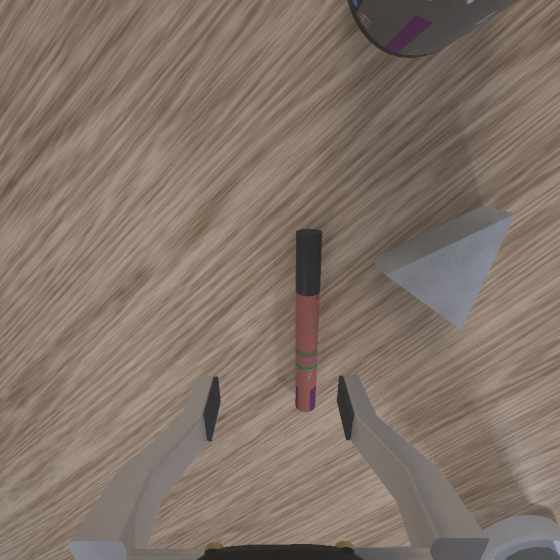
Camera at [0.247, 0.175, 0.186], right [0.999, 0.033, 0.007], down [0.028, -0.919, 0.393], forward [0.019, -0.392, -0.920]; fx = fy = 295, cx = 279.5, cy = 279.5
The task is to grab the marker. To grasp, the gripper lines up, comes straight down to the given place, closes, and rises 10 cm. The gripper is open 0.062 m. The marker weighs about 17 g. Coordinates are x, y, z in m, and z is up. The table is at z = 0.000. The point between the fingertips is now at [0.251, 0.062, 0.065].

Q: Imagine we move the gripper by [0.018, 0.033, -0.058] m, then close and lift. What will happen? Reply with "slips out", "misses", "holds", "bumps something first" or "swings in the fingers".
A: holds

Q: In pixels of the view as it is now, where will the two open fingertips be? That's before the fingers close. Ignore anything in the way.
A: [260, 286] and [353, 286]

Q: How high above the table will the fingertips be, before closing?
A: 0.007 m

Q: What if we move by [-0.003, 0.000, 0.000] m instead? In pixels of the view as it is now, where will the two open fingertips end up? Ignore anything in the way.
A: [214, 388] and [332, 387]

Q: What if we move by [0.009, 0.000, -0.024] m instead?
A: [241, 360] and [344, 359]

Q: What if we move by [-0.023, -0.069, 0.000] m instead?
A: [186, 474] and [287, 474]
